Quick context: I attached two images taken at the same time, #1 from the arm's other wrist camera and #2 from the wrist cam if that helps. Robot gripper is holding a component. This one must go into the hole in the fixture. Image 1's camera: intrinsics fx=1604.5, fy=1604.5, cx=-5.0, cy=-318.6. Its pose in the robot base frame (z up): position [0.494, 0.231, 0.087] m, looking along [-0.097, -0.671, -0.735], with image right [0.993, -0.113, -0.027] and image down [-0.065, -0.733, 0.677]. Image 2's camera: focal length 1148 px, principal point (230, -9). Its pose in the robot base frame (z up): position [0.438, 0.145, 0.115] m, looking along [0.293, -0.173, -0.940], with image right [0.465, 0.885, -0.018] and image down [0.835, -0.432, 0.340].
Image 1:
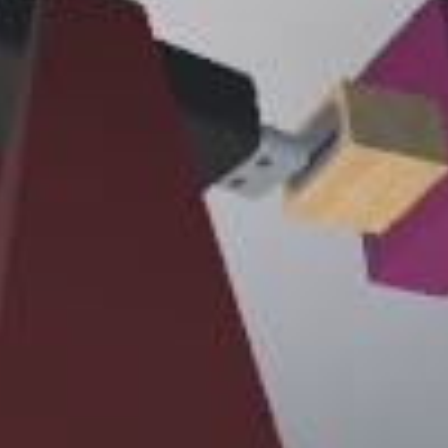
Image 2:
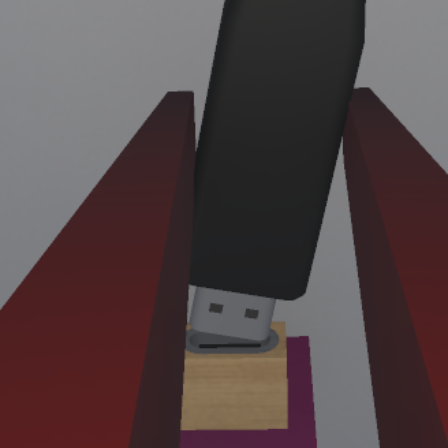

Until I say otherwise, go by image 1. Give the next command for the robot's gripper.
Swing the component's back end 6° down in the image and 10° away from the camera, pivoting on its tip. Shift the component 2.4 mm up in the image and 1.7 mm away from the camera. Then slide it straight in.
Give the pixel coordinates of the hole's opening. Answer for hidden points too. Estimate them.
(313, 147)
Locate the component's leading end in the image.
(281, 170)
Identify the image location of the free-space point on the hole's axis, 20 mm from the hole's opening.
(94, 97)
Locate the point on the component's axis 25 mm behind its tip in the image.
(25, 76)
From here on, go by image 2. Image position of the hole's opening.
(229, 339)
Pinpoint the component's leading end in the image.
(228, 330)
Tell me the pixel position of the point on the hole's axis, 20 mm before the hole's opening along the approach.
(224, 173)
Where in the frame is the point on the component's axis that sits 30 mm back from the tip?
(283, 68)
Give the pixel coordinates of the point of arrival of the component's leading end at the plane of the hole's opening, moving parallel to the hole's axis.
(229, 357)
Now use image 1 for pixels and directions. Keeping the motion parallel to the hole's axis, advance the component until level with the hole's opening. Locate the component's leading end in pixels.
(317, 178)
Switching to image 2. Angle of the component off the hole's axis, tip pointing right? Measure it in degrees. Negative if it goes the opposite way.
-12
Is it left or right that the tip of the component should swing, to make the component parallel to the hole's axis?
Right
